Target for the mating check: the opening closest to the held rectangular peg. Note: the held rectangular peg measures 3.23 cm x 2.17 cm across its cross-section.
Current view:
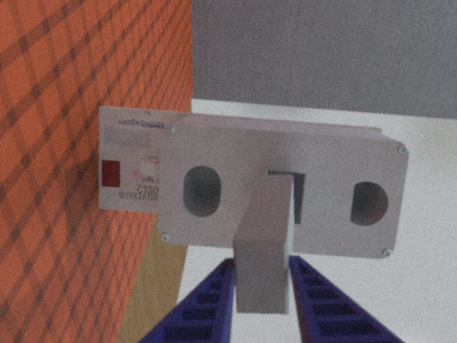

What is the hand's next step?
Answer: Tilt the held rectangular peg's tail end 6° right, pivoting on its leading end. Roll it 7° clockwise, as seen from its tail end. Shift the held rectangular peg 4.1 mm right and 2.7 mm away from the camera. Then slide it straight in.
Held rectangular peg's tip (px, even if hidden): [277, 197]
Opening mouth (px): [283, 197]
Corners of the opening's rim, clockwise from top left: [267, 171], [305, 173], [299, 224], [263, 221]
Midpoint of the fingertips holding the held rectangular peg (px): [262, 261]
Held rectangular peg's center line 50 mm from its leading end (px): [272, 221]
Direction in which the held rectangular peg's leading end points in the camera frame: [0.11, -0.20, 0.97]
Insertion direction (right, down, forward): [0.00, -0.20, 0.98]
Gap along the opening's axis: 4.9 mm
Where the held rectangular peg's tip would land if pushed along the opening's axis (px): [277, 195]
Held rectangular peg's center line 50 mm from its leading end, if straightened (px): [283, 221]
